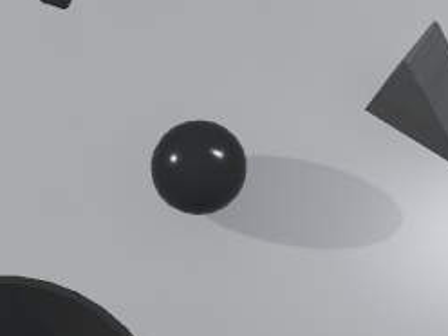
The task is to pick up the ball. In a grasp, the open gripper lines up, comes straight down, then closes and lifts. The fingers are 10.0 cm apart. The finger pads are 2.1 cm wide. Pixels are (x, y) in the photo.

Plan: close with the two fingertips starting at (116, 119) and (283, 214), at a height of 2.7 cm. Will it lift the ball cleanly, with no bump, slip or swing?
Yes
